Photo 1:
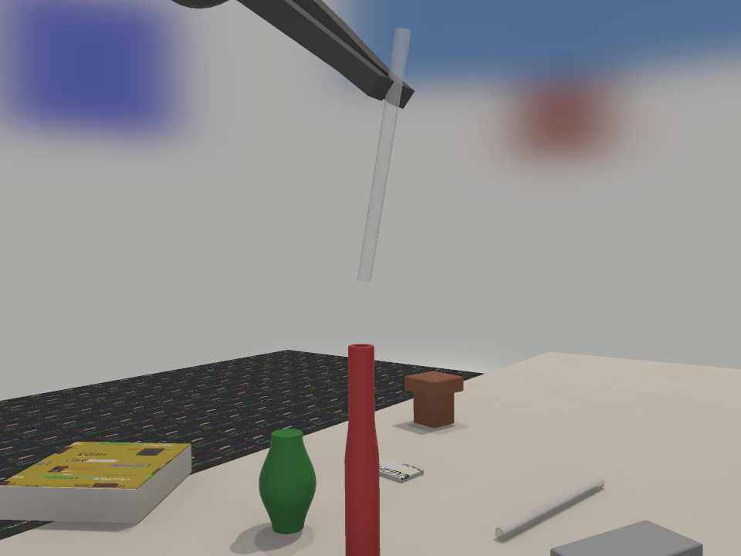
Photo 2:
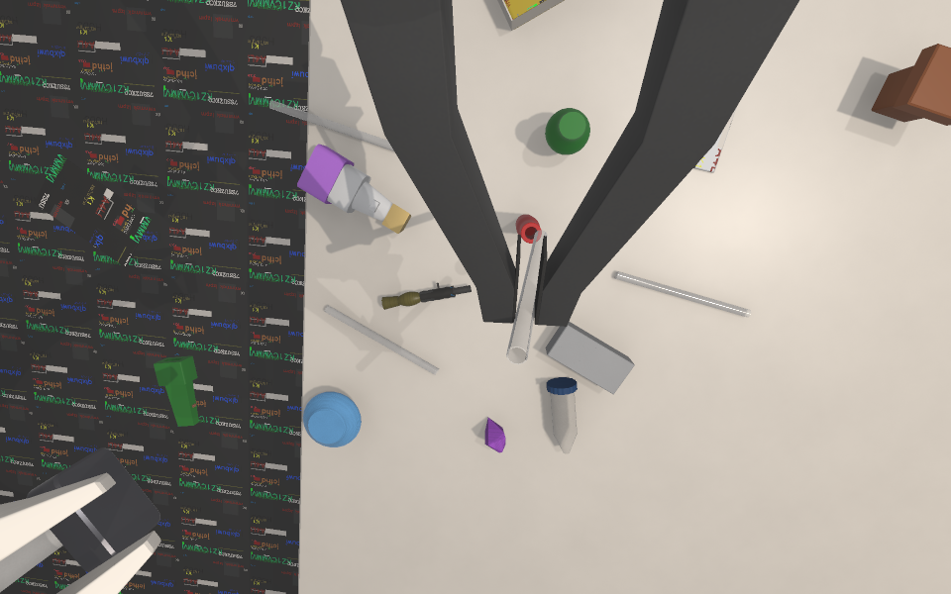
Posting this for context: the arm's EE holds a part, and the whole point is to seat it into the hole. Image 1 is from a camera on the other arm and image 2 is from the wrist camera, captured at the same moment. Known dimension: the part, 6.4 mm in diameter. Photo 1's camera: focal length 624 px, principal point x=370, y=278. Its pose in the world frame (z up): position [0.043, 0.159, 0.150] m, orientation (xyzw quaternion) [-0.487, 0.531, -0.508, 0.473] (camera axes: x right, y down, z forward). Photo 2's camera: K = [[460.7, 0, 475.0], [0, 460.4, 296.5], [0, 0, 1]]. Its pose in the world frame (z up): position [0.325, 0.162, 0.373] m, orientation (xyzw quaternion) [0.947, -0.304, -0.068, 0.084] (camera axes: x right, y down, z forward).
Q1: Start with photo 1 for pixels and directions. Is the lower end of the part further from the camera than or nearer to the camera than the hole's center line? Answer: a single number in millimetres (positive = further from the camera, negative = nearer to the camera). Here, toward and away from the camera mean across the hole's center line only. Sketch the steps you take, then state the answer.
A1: Tip at x=364, y=280, hole at x=361, y=345
Gap along the axis ≈ 29.6 mm
Pushed straight in, it lands at x=364, y=344
Its miss has a component of 1.0 px further from the camera
Scale that way ≈ 0.32 px/mm
Offset = 1.0 / 0.32 = 3.1 mm
Final answer: 3.1
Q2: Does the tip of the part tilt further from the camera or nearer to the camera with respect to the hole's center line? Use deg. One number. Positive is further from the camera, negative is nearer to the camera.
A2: 14
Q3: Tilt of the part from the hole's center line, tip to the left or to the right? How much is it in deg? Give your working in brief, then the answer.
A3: Tip at x=364, y=280
50 mm back along its center line: x=381, y=170
If it were straight, that would be at x=363, y=169
The difference has a component of 17.6 px to the right
At about 2.25 px/mm, that's 17.6 / 2.25 = 7.8 mm
Its rear end leans asin(7.8 / 50) = 9° that way, so its tip points to the left
Final answer: left, 9°
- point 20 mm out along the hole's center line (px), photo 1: x=360, y=301
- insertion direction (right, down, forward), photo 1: [0.01, 1.00, 0.04]
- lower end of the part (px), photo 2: x=540, y=236
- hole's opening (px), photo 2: x=531, y=233
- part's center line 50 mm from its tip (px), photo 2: x=532, y=276
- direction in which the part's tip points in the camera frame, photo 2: [0.19, -0.44, 0.88]
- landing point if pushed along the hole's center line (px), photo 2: x=537, y=232
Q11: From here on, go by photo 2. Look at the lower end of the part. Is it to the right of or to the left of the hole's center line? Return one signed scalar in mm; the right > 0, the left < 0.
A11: 3.6
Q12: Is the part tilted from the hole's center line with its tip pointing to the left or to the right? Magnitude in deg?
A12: right, 7°
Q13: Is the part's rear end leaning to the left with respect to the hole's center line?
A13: yes
